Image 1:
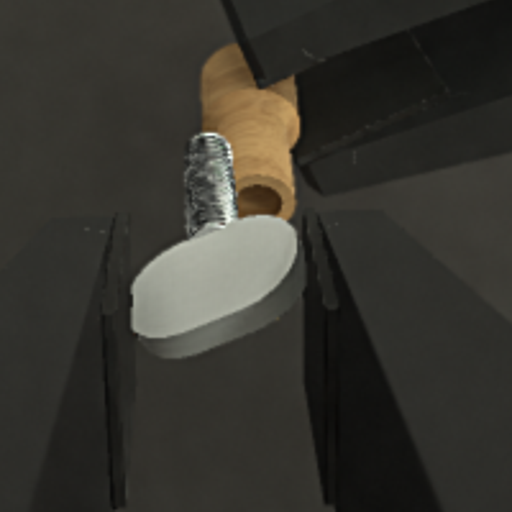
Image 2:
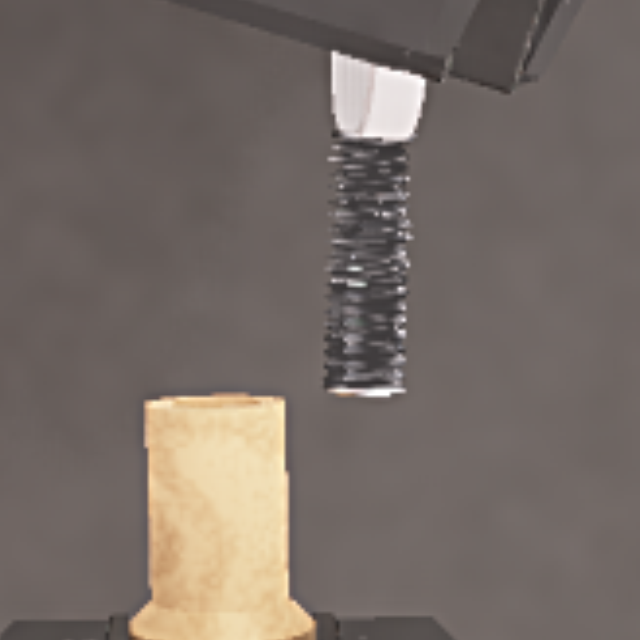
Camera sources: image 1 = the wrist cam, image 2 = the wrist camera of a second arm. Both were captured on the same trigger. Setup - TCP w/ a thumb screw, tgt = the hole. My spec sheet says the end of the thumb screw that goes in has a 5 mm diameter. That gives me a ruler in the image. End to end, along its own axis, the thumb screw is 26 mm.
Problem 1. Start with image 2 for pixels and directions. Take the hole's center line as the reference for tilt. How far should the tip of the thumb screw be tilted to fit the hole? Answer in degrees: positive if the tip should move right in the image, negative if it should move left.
+3°

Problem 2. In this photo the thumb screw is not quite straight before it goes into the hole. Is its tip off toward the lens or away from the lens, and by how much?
Away from the lens, 2°

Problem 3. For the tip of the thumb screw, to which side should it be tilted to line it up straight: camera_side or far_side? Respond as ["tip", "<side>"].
["tip", "camera_side"]

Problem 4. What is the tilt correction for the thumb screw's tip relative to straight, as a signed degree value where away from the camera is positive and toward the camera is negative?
-2°

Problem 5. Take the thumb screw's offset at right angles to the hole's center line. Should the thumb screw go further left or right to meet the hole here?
left

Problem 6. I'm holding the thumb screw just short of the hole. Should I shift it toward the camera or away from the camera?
I should shift it toward the camera.
